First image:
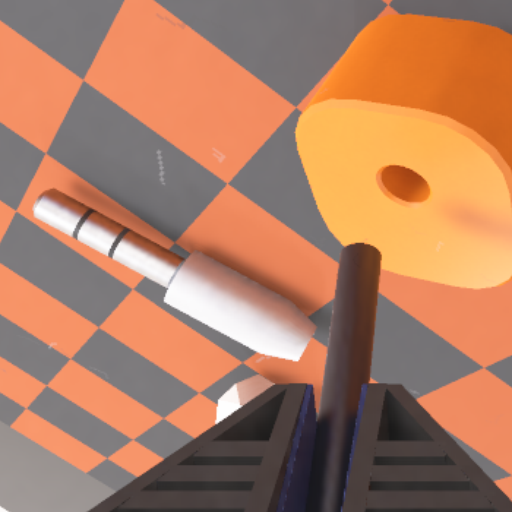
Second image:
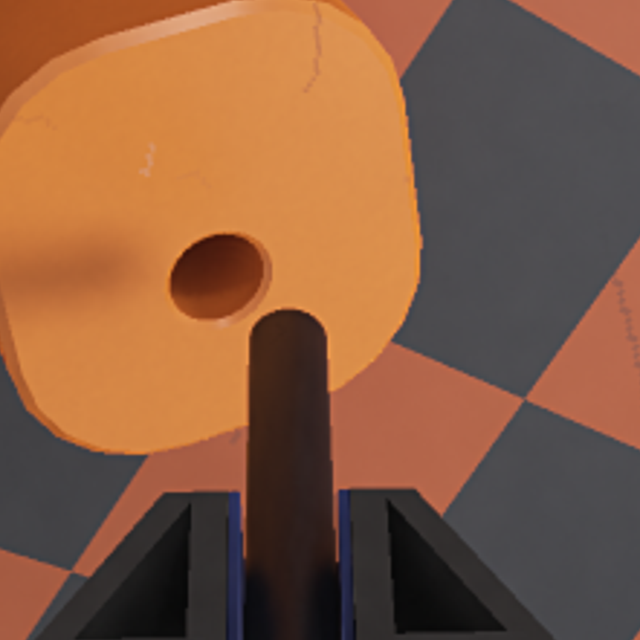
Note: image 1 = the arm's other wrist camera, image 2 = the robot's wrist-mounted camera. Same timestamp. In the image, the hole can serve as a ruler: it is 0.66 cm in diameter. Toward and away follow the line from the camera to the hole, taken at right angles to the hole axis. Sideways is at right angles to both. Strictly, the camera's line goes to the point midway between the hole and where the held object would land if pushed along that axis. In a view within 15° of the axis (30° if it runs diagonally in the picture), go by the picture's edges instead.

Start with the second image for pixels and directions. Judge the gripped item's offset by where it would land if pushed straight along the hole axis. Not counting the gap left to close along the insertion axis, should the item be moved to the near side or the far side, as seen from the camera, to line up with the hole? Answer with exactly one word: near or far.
far
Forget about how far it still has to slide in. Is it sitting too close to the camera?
Yes
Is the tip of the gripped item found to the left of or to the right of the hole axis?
Right
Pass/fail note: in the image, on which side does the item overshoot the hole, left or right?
Right
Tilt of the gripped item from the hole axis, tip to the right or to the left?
Right
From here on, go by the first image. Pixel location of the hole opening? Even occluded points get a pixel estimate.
(404, 186)
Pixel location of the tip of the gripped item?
(361, 255)
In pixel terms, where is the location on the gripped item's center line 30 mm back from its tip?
(331, 510)
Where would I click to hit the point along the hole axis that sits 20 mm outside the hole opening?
(332, 316)
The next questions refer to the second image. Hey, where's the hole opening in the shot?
(218, 281)
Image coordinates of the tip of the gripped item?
(288, 341)
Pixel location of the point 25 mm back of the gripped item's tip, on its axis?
(291, 618)
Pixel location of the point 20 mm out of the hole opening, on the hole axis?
(326, 451)
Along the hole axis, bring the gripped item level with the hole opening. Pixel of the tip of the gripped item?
(234, 259)
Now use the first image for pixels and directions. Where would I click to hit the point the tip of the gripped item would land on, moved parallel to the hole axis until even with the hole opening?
(396, 192)
